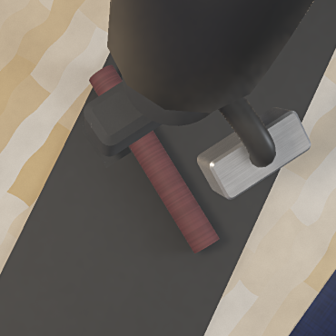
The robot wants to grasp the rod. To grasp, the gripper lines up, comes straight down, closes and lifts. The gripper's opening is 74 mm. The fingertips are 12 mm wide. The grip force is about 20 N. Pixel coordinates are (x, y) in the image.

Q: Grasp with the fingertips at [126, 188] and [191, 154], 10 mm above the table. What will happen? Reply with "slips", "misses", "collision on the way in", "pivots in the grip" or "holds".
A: holds
